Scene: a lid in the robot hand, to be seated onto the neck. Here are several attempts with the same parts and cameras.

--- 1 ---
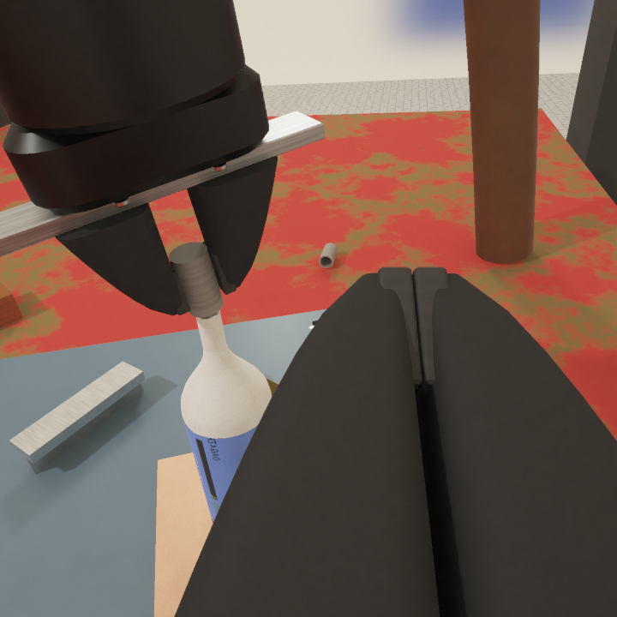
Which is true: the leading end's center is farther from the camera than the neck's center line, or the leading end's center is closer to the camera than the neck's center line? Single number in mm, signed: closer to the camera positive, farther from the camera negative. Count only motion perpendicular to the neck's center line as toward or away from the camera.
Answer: 0.0

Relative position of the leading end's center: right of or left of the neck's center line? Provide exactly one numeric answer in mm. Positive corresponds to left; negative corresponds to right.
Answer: 0.0

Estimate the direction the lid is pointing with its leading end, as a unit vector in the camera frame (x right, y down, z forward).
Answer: [0.14, 0.77, 0.62]

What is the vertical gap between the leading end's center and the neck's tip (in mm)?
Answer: 2.9

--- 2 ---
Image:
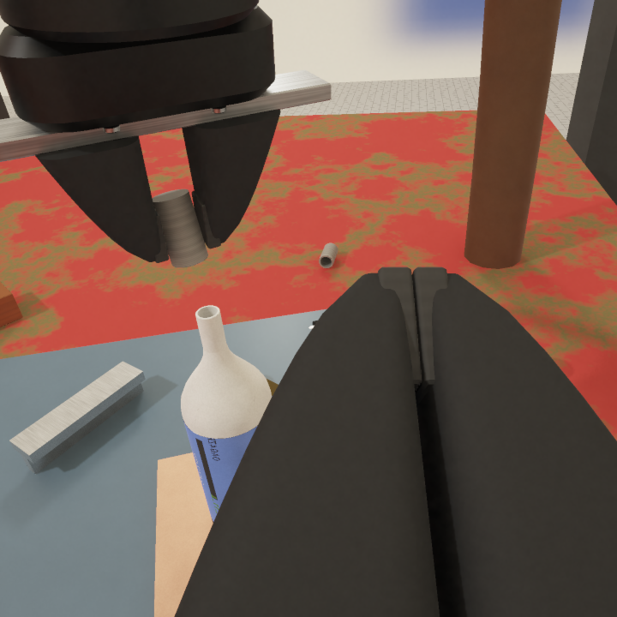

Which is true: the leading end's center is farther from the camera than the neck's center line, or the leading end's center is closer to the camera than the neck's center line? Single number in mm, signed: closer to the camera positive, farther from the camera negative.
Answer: -4.8

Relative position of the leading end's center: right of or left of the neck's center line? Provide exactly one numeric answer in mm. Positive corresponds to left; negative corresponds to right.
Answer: 2.3

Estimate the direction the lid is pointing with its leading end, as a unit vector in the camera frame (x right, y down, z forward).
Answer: [0.19, 0.87, 0.46]

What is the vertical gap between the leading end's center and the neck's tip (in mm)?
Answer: 22.9

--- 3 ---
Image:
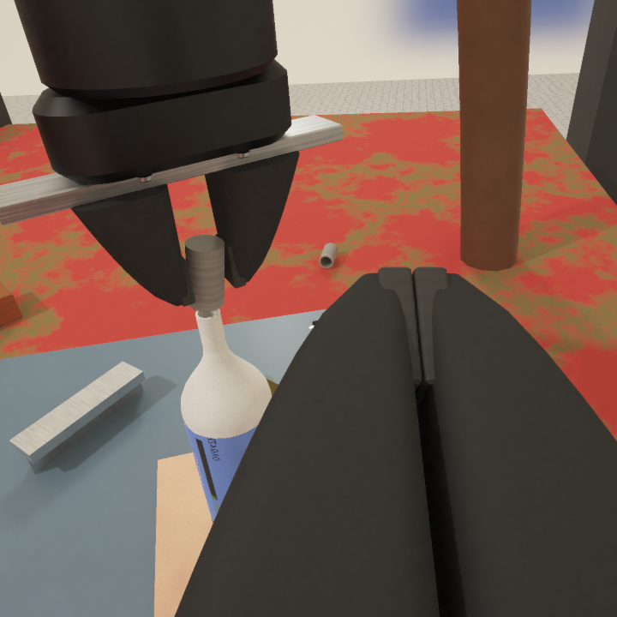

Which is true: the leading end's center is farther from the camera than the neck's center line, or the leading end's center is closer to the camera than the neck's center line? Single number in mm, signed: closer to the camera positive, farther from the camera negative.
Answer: 1.6

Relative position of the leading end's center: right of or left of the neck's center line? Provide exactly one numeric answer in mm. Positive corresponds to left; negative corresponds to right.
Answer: -0.3

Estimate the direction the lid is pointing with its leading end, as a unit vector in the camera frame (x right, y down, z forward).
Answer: [-0.09, 0.83, 0.54]

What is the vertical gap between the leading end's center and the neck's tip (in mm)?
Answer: 5.9

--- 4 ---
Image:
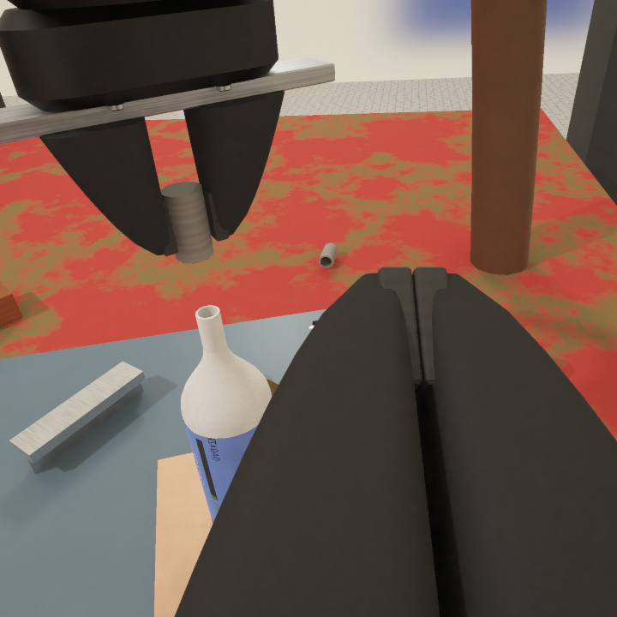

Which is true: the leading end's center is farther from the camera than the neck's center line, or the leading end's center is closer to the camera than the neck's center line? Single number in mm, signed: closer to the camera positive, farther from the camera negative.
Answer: 0.0

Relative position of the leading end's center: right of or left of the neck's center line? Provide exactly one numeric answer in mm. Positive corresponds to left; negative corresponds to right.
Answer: 0.0

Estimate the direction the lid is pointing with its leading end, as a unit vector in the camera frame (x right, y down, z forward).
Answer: [0.07, 0.83, 0.56]

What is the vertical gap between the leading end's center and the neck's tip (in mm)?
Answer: 27.4
